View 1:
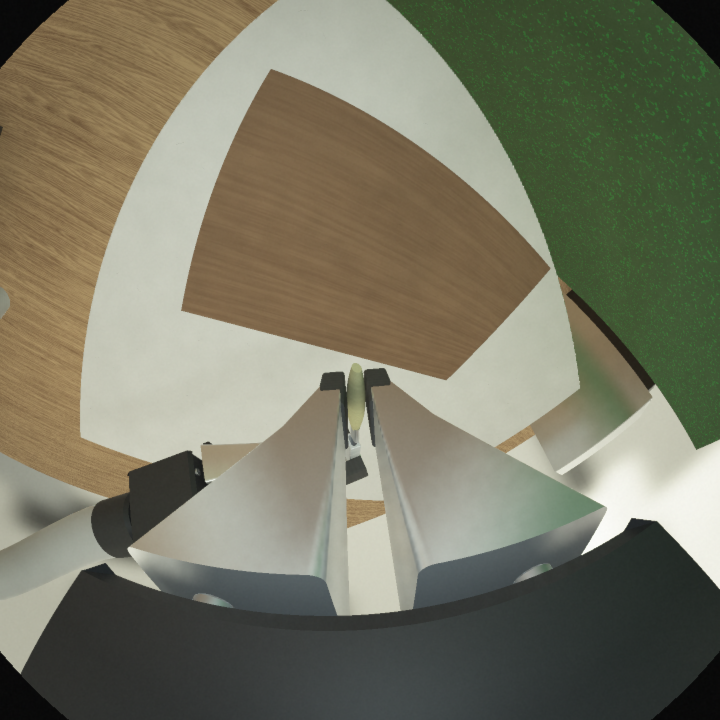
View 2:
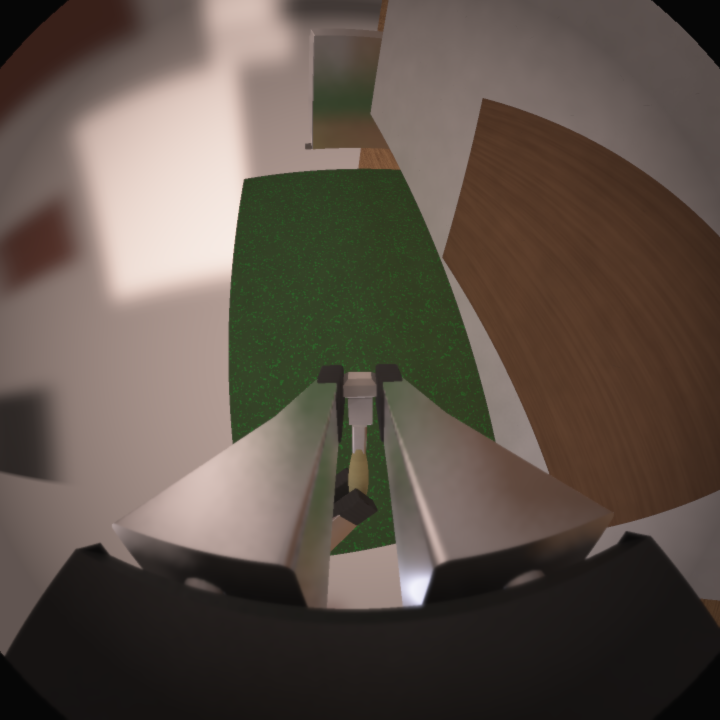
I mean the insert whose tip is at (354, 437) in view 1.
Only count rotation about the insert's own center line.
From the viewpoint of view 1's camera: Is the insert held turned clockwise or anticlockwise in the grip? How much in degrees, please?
anticlockwise, 23°
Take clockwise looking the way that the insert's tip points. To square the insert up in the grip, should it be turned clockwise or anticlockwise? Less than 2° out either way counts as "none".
clockwise
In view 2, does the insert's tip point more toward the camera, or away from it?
toward
